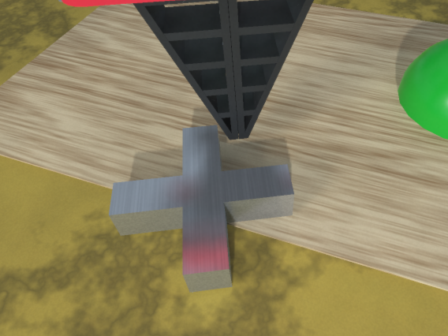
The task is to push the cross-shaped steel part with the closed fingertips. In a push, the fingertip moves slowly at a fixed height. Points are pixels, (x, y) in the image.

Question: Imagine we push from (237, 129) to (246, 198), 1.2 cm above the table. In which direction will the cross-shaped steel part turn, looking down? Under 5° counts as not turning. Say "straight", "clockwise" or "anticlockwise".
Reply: clockwise
